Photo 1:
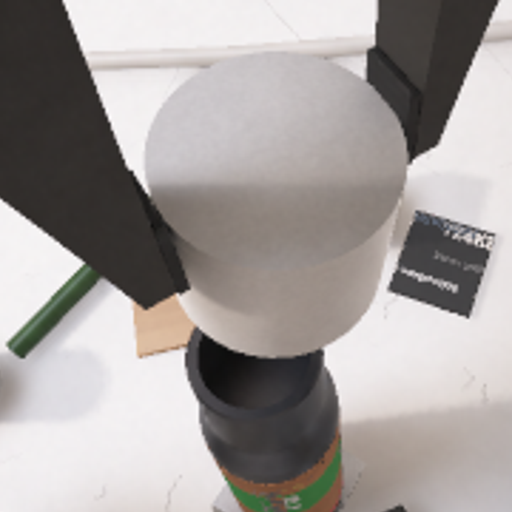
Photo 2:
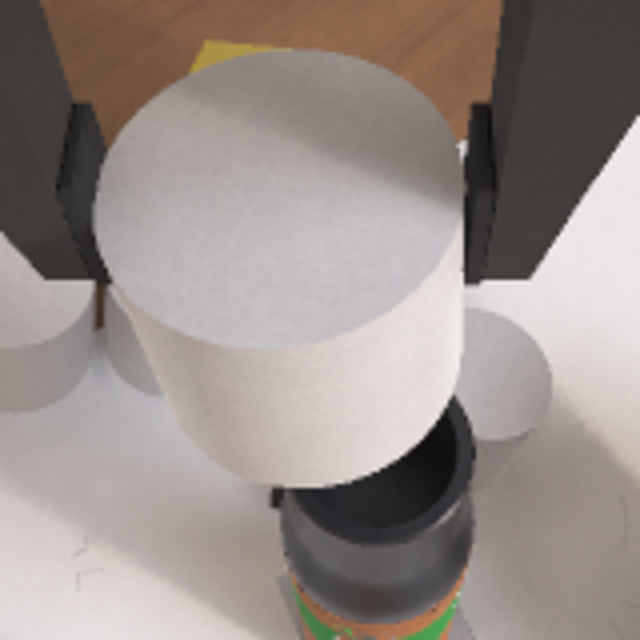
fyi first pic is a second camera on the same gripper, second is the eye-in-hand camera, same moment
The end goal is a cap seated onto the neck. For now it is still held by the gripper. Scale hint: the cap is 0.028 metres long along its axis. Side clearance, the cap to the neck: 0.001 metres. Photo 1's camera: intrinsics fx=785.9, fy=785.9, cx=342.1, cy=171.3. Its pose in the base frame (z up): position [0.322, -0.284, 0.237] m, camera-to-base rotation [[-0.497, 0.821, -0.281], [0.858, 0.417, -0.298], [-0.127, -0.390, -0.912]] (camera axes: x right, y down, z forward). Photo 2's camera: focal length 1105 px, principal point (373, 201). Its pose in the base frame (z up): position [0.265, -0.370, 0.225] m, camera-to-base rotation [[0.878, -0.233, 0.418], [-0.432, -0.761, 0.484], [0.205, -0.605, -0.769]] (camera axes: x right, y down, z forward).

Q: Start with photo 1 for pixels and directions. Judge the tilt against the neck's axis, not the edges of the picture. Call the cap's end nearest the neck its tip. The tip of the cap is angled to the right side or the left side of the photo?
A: It is angled to the left side.
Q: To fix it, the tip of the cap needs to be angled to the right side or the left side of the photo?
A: It needs to be angled to the right side.
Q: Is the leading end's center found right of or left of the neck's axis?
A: Right
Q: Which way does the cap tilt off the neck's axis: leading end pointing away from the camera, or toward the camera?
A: Away
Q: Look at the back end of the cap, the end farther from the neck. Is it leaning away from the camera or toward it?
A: Toward it
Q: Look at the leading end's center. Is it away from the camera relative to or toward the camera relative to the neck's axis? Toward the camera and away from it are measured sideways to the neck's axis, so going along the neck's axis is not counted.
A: Away
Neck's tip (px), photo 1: (254, 352)
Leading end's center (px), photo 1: (277, 256)
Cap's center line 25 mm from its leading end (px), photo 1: (277, 165)
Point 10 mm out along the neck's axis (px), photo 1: (248, 330)
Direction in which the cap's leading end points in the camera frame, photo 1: [-0.07, 0.54, 0.84]
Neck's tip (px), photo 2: (378, 447)
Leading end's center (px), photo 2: (311, 345)
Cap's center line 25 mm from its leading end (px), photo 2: (283, 205)
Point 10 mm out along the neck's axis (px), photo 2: (378, 418)
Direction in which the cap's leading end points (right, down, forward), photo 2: [0.05, 0.59, 0.80]
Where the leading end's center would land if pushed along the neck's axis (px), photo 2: (322, 443)
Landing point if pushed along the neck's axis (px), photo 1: (290, 334)
